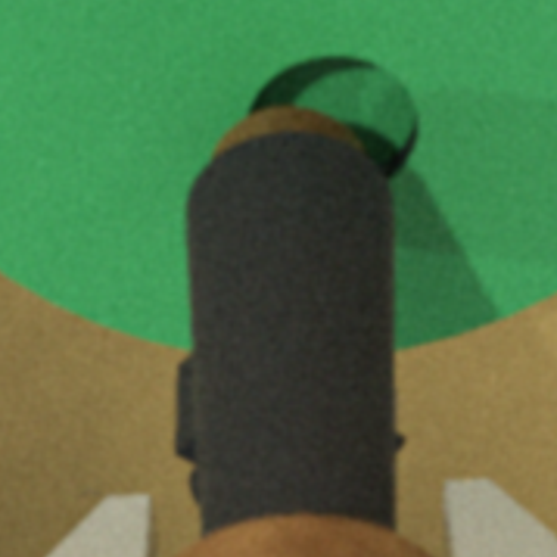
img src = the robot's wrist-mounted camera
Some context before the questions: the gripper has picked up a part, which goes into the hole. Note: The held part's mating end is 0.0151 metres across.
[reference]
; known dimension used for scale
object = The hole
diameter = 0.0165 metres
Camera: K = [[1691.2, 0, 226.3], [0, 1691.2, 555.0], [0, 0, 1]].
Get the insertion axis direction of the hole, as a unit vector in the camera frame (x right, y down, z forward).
[0.02, -0.77, 0.63]

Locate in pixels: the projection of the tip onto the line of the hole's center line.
[332, 145]

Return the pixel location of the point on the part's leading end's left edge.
[212, 171]

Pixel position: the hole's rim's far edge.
[332, 199]

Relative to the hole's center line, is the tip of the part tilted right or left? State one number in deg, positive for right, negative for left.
-1

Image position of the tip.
[287, 168]

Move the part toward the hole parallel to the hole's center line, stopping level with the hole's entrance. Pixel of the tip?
[287, 153]

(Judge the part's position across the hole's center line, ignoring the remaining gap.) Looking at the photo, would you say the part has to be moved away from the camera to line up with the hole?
No

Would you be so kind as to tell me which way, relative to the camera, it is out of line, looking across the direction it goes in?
Away from the camera

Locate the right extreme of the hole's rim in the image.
[419, 127]

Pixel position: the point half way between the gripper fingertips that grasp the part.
[298, 510]

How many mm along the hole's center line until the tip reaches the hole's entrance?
2.3 mm

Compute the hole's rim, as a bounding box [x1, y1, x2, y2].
[244, 55, 418, 199]

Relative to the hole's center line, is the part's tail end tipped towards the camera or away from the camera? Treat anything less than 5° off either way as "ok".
ok
